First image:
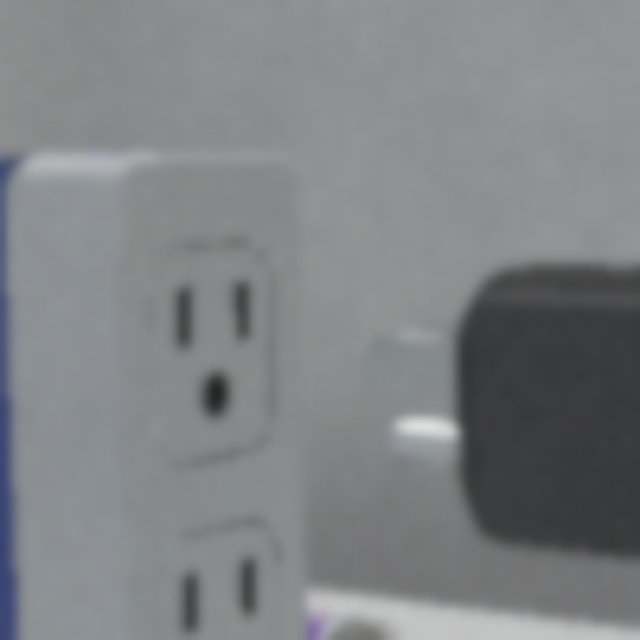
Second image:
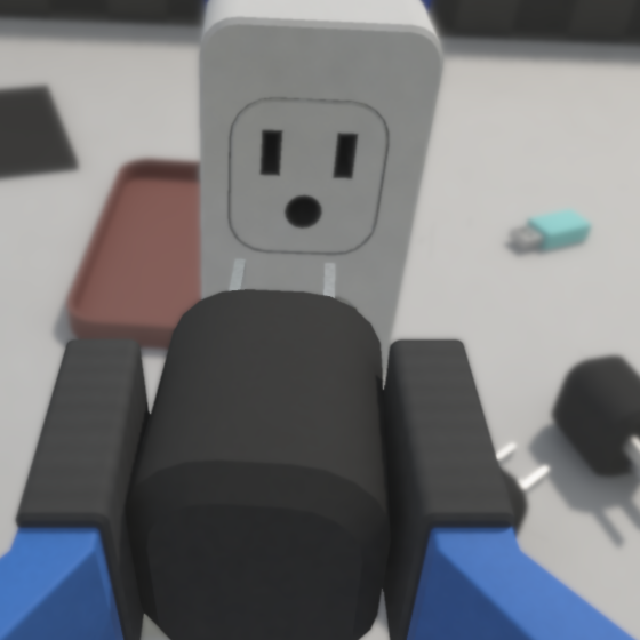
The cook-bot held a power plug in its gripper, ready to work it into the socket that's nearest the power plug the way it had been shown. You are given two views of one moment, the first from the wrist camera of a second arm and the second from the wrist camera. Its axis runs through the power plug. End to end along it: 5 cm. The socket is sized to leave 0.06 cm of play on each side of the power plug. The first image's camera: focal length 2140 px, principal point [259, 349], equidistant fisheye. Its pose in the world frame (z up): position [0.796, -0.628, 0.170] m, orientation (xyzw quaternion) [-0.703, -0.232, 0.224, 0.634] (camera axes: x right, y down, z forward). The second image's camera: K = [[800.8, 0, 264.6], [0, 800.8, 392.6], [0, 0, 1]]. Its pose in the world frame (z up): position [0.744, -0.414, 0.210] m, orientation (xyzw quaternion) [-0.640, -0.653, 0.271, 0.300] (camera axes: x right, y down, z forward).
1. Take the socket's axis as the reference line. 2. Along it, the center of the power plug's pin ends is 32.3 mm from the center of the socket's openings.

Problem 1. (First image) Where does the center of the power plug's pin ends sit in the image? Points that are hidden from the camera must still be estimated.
[396, 394]

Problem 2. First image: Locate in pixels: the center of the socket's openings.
[214, 351]

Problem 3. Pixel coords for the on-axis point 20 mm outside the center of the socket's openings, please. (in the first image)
[335, 358]

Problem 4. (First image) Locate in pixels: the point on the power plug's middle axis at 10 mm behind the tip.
[461, 398]

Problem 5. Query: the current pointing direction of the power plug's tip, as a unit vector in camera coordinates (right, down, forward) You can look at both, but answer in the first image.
[-0.74, -0.04, 0.67]

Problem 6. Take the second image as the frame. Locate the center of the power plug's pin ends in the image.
[284, 307]

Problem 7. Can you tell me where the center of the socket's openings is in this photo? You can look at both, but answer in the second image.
[305, 182]

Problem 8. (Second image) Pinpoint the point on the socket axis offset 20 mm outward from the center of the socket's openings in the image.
[310, 243]

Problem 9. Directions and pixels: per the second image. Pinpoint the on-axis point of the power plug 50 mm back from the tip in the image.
[254, 593]

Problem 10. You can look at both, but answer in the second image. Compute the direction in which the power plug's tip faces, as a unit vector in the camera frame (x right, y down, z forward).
[0.08, -0.66, 0.75]

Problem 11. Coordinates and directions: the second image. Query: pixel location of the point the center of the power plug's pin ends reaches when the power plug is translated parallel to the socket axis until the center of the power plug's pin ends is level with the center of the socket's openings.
[281, 199]

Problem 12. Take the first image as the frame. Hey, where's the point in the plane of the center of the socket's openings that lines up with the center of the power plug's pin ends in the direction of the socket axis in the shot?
[195, 381]

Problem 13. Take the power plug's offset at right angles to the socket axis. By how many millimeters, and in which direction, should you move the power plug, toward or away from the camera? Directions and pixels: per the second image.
3.1 mm toward the camera

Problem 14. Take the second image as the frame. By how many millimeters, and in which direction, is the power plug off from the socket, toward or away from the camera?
3.1 mm away from the camera

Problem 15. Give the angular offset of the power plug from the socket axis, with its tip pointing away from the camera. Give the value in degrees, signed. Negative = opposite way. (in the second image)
1

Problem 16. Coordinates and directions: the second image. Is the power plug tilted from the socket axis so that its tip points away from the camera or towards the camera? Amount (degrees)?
away, 1°

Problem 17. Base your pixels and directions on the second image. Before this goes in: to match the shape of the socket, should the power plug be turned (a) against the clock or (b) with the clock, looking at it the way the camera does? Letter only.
b

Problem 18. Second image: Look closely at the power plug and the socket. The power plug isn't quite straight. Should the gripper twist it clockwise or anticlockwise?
clockwise

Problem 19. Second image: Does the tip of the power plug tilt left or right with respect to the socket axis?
right

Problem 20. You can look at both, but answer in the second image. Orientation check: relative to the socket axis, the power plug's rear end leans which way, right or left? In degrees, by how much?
left, 4°
